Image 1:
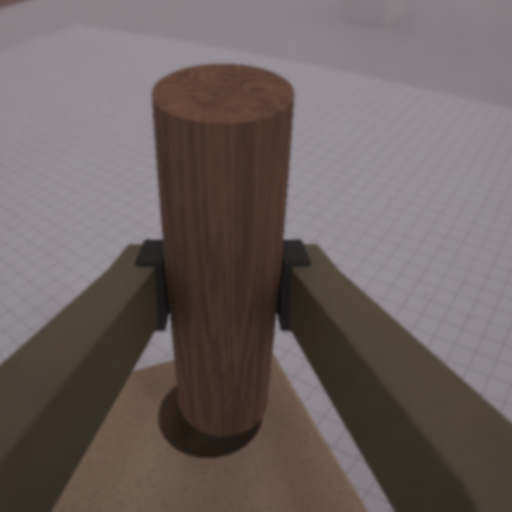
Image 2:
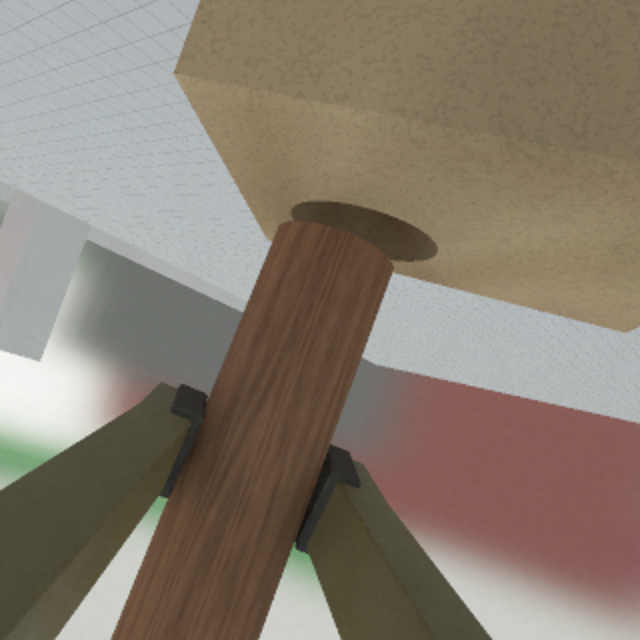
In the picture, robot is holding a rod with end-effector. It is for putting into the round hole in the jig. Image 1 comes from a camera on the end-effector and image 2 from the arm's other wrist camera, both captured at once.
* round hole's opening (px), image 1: (210, 413)
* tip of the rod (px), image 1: (223, 399)
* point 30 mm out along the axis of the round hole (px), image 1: (200, 351)
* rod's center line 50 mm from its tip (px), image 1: (223, 282)
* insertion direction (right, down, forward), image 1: [0.07, 0.88, 0.48]
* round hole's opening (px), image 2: (362, 233)
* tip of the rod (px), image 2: (334, 250)
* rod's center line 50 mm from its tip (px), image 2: (248, 474)
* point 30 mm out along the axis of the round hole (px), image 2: (320, 368)
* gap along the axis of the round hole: 5.0 mm
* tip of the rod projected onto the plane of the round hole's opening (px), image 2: (341, 228)
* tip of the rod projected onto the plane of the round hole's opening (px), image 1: (224, 408)
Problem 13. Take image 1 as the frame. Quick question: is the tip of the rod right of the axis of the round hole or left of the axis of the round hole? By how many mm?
right, 4.4 mm
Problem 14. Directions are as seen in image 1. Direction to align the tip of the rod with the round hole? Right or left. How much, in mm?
left, 4.4 mm
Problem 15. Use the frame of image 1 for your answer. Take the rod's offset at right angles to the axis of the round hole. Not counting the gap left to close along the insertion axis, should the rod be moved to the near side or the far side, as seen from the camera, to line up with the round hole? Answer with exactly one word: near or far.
near
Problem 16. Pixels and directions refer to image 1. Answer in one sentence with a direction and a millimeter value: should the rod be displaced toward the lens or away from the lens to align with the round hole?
It should be displaced 1.5 mm toward the lens.
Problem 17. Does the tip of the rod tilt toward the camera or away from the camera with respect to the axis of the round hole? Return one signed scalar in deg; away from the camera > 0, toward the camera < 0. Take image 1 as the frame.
3
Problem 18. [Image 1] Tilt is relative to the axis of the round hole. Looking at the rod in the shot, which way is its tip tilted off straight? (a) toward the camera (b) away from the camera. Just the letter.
b
